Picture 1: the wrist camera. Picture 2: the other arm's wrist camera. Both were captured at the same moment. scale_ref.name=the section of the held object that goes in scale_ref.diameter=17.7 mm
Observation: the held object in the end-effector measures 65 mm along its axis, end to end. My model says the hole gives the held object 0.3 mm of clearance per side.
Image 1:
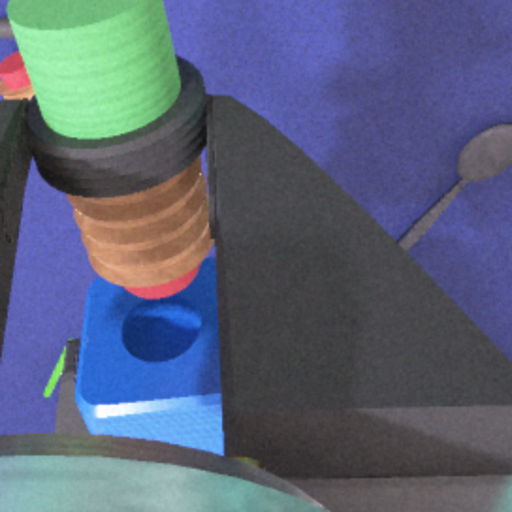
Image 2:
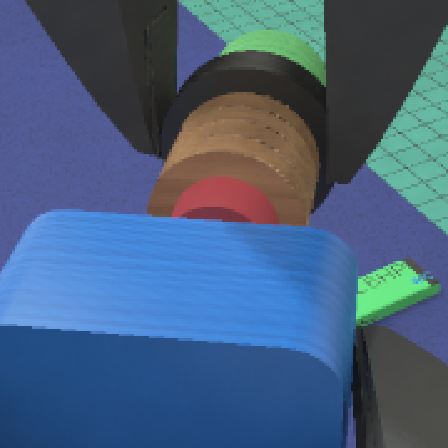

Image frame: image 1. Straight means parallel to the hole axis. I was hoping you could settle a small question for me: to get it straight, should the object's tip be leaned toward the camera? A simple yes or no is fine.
No
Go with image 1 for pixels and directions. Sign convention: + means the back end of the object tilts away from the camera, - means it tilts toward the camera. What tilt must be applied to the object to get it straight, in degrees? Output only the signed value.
-2.3
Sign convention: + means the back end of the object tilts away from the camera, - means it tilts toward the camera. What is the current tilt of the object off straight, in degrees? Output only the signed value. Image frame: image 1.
+2.3
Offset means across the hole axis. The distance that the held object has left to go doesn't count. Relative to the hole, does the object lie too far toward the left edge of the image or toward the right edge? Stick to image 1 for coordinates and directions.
It lies too far toward the right edge.
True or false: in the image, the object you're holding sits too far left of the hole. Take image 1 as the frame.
False
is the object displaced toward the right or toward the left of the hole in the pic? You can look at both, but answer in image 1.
toward the right
